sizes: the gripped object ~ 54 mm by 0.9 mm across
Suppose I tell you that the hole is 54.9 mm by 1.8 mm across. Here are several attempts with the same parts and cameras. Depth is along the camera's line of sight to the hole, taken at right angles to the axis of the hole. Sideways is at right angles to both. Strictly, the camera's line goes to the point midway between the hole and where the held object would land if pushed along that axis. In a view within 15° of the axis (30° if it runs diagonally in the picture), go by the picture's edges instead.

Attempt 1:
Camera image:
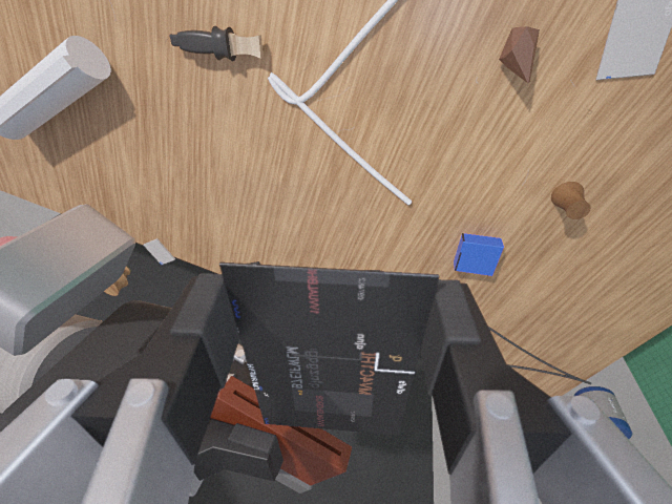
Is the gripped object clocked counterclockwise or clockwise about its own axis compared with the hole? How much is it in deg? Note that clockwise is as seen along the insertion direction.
Counterclockwise, 13°

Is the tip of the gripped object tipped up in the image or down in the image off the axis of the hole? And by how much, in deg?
Down, 8°

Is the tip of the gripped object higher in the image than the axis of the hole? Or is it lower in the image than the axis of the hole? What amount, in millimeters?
Lower, 4.9 mm

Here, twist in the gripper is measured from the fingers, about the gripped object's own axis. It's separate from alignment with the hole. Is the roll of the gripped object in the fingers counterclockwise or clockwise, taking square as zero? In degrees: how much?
Clockwise, 3°

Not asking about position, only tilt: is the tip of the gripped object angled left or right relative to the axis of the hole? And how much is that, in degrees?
Right, 28°

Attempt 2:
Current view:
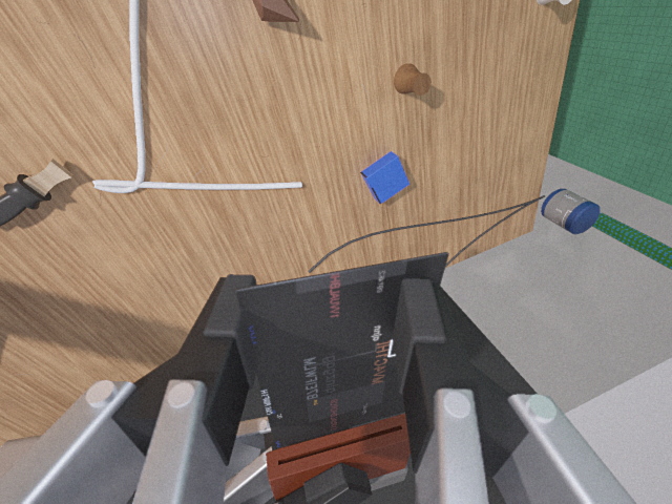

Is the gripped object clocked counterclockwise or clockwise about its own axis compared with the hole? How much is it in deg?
0°

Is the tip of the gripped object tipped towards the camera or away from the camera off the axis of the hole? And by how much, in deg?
0°

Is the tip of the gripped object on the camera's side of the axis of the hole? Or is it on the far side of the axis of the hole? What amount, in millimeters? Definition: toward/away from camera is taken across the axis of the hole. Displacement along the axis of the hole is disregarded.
Far side, 0.4 mm

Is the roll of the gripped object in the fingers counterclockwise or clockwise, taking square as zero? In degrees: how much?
Counterclockwise, 17°

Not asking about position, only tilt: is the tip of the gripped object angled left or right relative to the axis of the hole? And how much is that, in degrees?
0°

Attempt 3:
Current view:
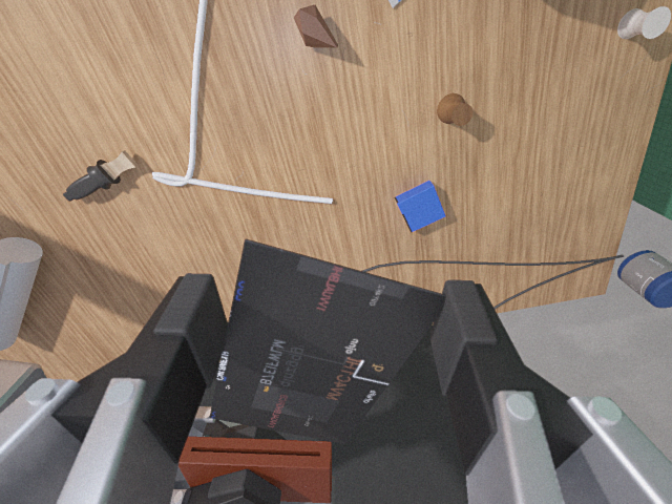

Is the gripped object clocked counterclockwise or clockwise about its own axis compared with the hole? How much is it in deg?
0°

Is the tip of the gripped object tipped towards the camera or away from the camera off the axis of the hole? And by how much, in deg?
Away, 9°

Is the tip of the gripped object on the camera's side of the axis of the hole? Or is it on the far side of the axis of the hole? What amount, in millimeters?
Camera's side, 5.0 mm

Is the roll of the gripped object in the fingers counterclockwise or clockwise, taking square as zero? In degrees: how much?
0°

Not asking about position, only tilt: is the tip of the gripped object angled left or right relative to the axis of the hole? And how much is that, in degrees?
Left, 16°

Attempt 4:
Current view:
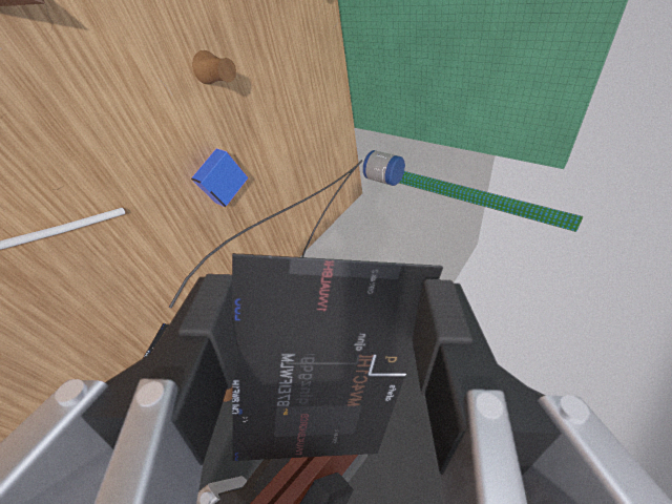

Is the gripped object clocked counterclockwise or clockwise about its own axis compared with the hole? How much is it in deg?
Clockwise, 41°

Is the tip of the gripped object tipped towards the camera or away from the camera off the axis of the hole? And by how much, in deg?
Towards, 8°

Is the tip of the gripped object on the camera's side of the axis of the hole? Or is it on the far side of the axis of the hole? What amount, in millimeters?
Camera's side, 0.1 mm

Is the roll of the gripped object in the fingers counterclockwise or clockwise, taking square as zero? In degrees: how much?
Counterclockwise, 10°

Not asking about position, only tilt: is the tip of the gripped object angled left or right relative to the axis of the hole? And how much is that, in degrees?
Left, 10°
